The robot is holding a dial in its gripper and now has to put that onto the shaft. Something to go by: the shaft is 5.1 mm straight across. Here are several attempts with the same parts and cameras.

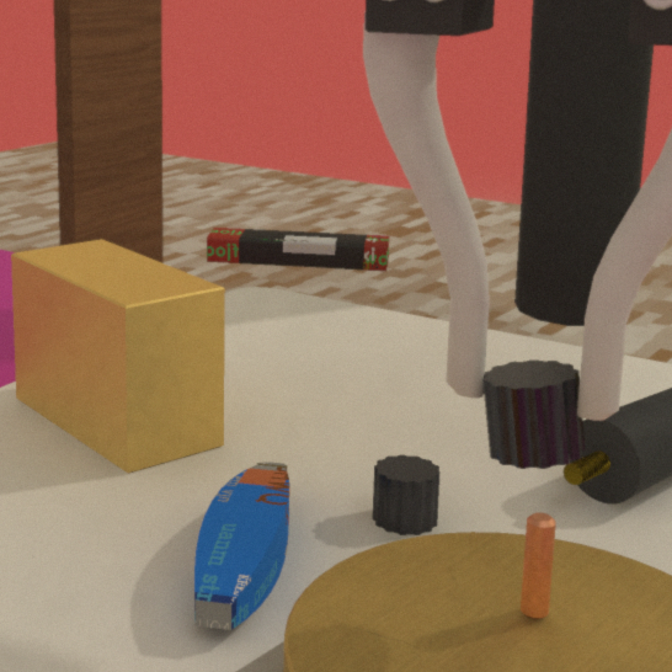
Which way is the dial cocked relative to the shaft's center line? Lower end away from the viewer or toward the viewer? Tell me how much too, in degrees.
2° toward
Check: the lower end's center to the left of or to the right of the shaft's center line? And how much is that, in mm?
1.7 mm left
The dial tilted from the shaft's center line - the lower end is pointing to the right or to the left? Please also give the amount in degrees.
8° right
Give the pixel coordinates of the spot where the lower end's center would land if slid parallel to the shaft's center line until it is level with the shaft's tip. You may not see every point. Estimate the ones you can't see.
(532, 507)

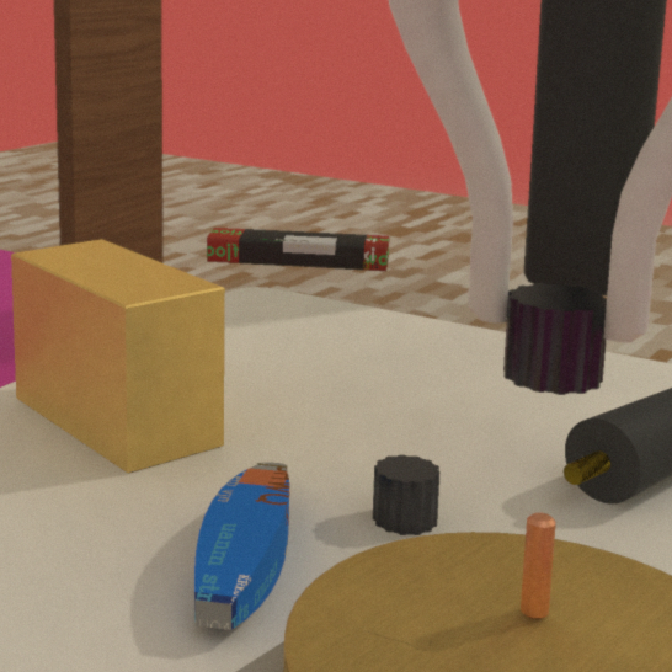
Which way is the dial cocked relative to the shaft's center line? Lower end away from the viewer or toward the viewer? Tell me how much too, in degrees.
0°
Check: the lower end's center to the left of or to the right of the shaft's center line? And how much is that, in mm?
0.0 mm
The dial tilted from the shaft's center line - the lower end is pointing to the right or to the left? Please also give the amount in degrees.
0°
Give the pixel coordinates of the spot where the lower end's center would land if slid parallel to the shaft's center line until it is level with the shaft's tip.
(541, 516)
